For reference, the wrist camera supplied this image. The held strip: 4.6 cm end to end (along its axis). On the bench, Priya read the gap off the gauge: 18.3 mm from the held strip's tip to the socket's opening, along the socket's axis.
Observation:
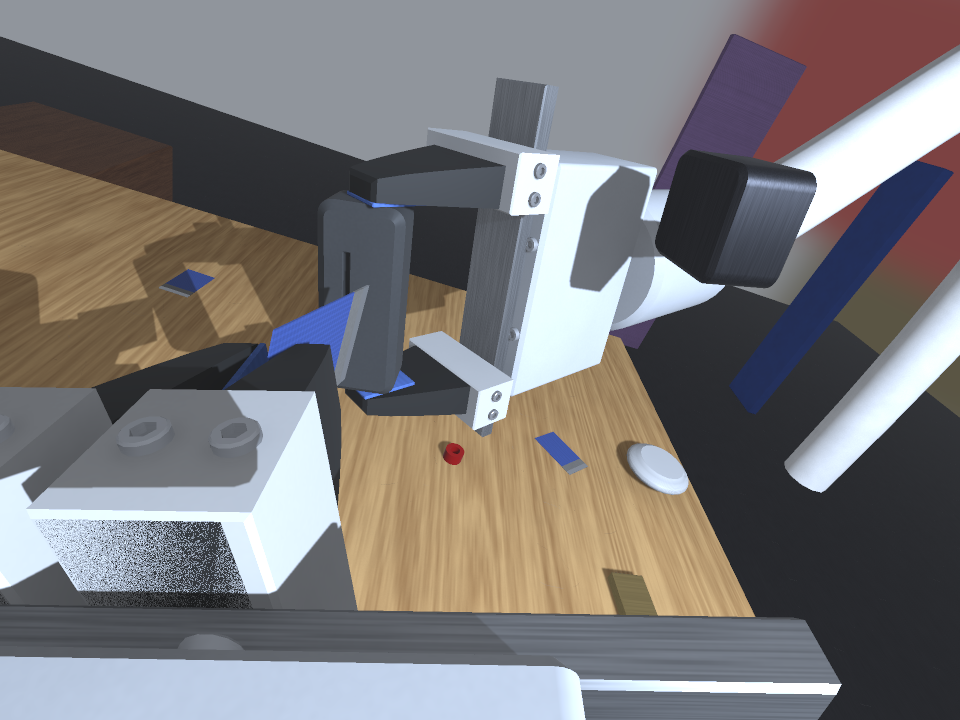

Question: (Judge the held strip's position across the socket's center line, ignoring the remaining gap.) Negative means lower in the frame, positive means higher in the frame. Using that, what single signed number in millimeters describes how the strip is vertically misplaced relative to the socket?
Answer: -2.1 mm
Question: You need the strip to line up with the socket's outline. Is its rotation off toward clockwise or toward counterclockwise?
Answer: It's off toward clockwise.
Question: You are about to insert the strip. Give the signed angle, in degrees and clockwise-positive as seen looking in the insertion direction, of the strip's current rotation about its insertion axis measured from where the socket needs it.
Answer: +10°
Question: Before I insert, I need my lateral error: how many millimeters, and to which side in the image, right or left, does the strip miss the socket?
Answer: 7.6 mm, right
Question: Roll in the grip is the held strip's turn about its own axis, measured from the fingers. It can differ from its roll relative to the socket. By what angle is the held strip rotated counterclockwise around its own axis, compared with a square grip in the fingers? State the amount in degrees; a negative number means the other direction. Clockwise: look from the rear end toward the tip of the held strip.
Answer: -18
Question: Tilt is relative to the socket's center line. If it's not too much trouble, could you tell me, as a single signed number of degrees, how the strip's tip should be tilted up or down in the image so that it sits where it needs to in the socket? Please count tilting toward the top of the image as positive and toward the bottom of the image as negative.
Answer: +11°
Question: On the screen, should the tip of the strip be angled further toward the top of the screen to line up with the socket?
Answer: Yes
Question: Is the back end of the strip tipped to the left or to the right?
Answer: left
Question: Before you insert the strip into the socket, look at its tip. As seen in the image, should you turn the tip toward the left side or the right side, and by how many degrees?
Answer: The left side, 4 degrees
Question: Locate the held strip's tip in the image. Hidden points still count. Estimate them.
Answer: [355, 333]
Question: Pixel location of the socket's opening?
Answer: [345, 299]
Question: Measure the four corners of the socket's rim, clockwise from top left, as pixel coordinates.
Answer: [343, 252], [349, 253], [347, 341], [342, 340]
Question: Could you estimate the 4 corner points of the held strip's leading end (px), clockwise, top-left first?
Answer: [366, 287], [368, 287], [345, 377], [343, 376]
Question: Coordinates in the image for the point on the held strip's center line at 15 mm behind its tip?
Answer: [332, 349]
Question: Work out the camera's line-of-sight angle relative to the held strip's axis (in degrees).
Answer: 25°
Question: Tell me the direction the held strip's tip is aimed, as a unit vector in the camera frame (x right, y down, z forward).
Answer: [0.11, -0.30, 0.95]
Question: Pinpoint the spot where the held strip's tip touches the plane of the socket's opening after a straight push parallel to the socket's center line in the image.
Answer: [372, 306]
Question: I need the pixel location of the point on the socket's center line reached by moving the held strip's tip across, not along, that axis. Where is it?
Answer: [325, 325]
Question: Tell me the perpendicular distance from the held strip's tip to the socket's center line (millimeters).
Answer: 7.9 mm
